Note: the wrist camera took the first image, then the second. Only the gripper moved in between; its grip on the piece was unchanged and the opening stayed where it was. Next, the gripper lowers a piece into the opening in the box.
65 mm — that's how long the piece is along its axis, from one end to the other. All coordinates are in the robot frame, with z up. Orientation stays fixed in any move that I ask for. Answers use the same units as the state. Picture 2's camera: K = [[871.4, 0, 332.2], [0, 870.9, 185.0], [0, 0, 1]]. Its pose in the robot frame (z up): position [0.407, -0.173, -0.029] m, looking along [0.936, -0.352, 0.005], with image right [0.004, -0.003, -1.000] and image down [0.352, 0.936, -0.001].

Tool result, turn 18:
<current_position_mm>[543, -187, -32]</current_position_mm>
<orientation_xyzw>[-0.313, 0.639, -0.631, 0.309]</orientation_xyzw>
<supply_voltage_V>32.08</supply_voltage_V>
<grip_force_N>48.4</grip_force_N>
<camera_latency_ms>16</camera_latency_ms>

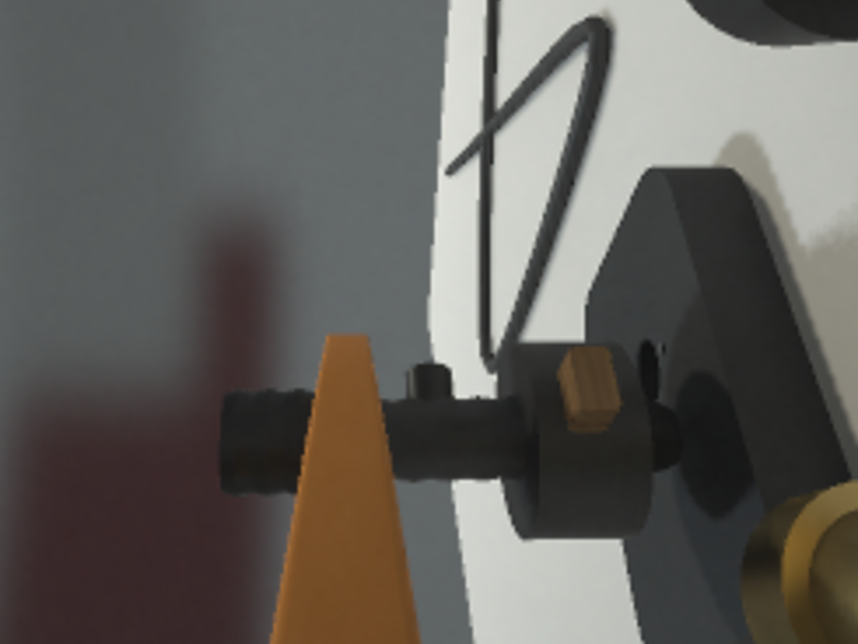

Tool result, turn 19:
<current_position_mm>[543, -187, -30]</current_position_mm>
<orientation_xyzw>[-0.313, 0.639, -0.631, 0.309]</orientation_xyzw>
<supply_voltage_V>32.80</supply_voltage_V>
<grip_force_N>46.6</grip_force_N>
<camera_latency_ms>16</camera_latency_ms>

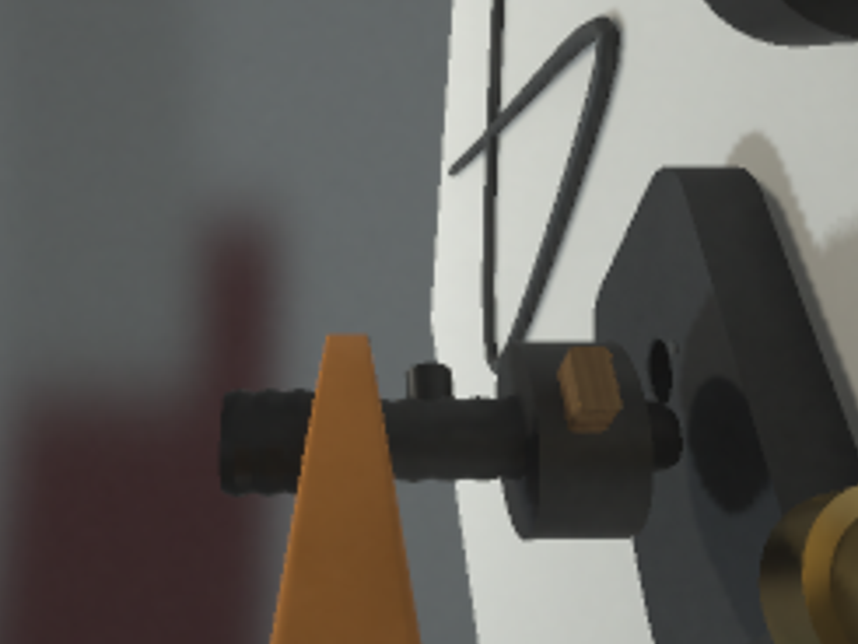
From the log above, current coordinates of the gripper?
[543, -187, -30]

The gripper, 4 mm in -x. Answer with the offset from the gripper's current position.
[-4, 0, 0]
